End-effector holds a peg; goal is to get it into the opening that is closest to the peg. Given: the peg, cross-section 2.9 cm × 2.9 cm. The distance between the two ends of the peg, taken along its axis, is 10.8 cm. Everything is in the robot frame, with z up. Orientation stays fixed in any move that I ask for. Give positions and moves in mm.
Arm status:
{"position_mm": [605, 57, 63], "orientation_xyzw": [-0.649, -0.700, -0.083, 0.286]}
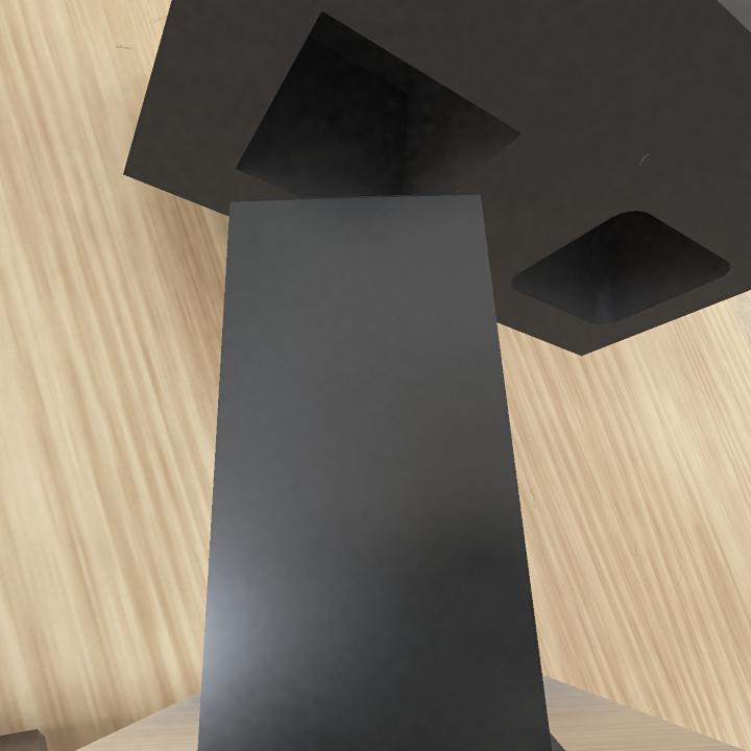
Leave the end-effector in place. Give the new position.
[605, 57, 63]
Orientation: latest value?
[-0.649, -0.700, -0.083, 0.286]
